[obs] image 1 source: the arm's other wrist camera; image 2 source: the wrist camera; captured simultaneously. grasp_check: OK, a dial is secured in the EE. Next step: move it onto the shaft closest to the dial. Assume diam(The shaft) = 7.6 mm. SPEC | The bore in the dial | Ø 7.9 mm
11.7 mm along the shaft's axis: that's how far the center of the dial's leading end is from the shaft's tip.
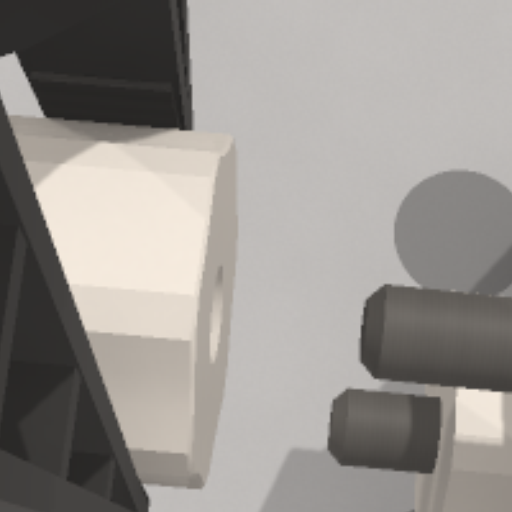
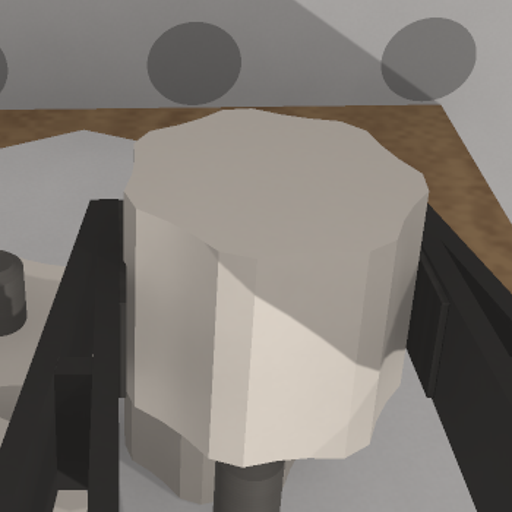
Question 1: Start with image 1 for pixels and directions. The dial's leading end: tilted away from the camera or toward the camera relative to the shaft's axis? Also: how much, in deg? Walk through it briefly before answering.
If it were straight, the dial would be seen about 91° from end-on
It's seen about 96° from end-on
Its tail end leans 96 - 91 = 5° away from the camera, so its leading end points toward the camera
Answer: Toward, 5°

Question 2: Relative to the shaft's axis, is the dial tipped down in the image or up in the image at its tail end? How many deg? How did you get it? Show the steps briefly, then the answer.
Leading end at (216, 314)
10 mm back along its center line: (92, 303)
If it were straight, that would be at (90, 301)
The difference has a component of 1.6 px down in the image
At about 12.63 px/mm, that's 1.6 / 12.63 = 0.1 mm
Its tail end leans asin(0.1 / 10) = 1° that way, so its leading end points up in the image
Answer: Down, 1°
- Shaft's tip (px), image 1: (363, 330)
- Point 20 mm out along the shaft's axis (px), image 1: (112, 303)
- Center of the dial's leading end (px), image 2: (257, 365)
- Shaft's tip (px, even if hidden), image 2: (251, 444)
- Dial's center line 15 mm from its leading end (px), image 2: (266, 244)
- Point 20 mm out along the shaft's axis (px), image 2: (261, 305)
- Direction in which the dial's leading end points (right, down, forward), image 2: [0.00, 0.92, 0.40]
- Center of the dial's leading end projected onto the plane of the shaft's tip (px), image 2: (251, 444)
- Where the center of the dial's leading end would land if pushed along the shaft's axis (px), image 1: (363, 329)
